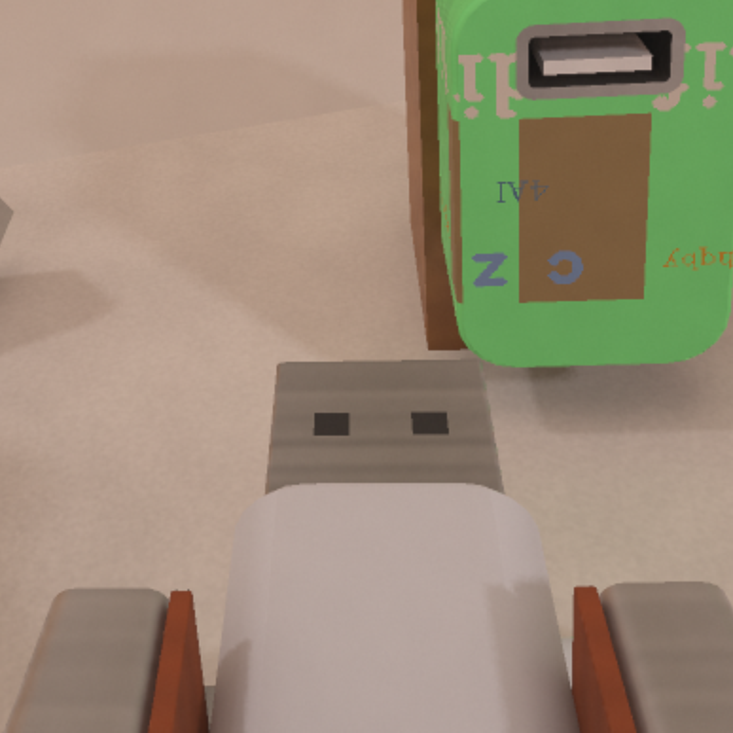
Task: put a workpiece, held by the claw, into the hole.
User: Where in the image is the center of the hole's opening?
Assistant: [599, 59]
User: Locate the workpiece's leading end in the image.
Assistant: [379, 389]
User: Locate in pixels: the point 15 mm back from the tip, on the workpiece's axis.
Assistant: [387, 597]
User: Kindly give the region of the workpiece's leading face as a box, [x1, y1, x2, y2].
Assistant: [276, 356, 482, 421]
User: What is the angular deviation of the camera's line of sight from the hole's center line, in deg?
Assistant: 25.5
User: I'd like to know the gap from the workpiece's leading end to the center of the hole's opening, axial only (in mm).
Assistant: 39
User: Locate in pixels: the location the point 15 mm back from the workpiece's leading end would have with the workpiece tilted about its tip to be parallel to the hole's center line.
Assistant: [393, 596]
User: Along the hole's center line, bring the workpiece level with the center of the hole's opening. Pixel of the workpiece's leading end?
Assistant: [361, 113]
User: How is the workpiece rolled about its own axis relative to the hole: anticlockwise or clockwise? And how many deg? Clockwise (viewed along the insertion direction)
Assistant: 0.0°
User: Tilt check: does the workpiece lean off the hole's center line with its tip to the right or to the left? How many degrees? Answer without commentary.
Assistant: 1.1° right
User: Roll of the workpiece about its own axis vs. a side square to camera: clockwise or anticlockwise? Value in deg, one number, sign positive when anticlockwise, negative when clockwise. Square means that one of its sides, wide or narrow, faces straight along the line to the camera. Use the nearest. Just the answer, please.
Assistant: +0.6
